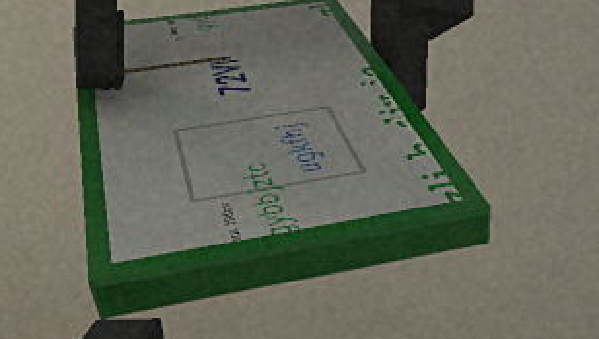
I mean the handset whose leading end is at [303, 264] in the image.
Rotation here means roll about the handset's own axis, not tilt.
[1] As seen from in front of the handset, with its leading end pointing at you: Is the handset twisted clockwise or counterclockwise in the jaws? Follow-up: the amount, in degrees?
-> 15° counterclockwise
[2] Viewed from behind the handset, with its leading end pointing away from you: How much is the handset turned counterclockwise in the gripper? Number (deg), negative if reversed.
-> -15
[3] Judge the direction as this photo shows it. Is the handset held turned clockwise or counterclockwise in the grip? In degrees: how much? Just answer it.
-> 15° counterclockwise
